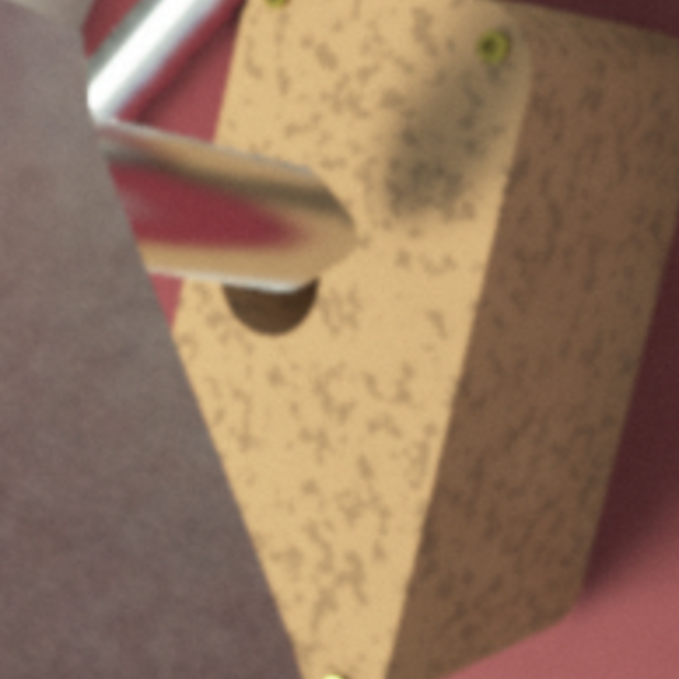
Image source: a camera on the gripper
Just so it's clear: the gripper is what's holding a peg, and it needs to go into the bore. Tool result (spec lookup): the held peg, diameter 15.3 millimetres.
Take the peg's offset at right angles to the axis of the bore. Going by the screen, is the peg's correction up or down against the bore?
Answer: The correction is down on the screen.
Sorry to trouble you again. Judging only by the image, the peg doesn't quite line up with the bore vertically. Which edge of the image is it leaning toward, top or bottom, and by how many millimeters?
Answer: Top, 4.4 mm
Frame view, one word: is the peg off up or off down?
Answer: up
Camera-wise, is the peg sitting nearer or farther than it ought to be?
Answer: nearer
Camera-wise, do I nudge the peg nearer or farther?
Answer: farther
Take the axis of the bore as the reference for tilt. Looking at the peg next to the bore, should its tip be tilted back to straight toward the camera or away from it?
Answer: Its tip should be tilted back away from the camera.
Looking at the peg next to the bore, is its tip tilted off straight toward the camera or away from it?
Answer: Its tip is tilted off toward the camera.
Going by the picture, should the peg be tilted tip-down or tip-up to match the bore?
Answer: tip-up
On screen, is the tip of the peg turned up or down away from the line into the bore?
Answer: down
